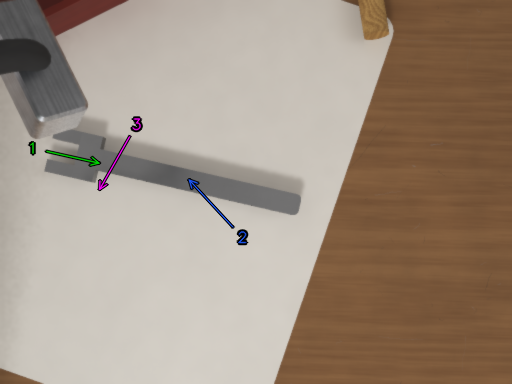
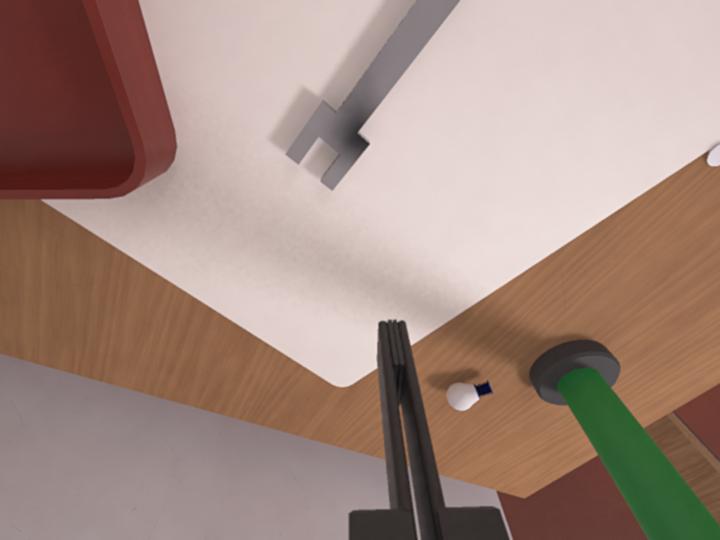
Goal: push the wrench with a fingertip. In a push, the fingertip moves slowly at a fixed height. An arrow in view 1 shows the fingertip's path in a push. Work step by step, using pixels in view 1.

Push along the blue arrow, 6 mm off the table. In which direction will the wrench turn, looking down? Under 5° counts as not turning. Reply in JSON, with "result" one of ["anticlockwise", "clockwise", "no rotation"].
Center of mass: (163, 174)
Path: (232, 227) to (189, 180)
Looking along the push, its line passes 14 mm right of the center of mass.
Pushing on the right turns it counterclockwise.
Answer: {"result": "anticlockwise"}
